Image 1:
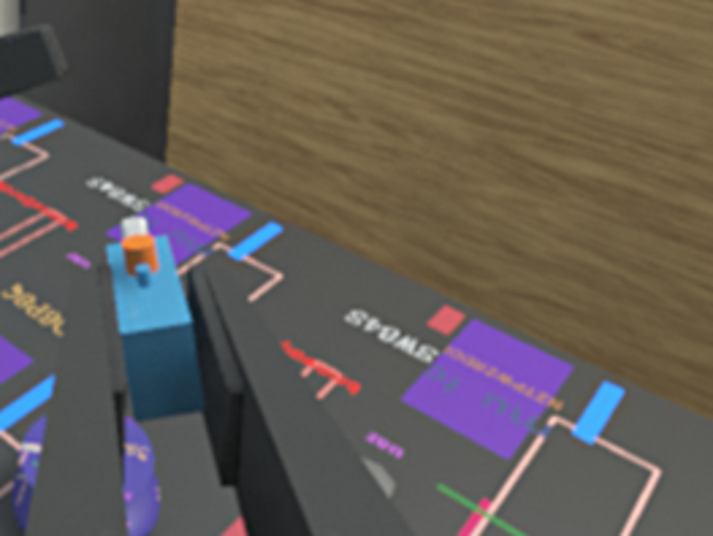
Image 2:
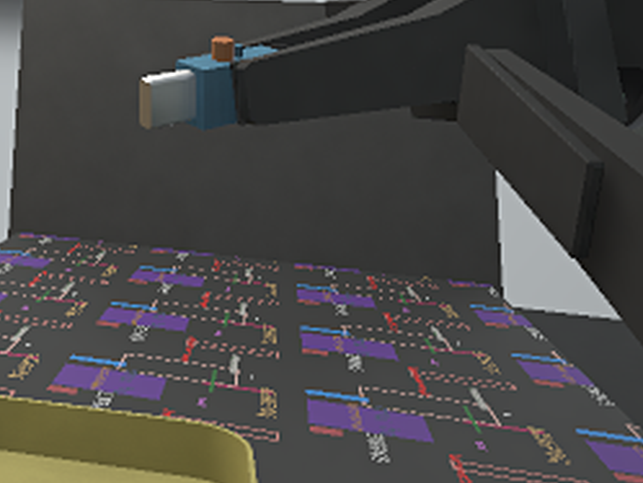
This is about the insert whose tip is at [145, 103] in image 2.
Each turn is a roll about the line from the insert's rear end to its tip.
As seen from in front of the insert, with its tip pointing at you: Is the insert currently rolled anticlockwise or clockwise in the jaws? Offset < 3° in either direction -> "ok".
Clockwise
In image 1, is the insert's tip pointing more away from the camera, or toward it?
Away
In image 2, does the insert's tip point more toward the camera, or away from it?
Toward
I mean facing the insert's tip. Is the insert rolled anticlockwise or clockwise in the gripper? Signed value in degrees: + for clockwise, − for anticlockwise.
11
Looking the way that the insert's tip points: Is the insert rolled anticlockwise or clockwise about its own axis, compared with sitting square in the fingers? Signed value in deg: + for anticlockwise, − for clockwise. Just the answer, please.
11
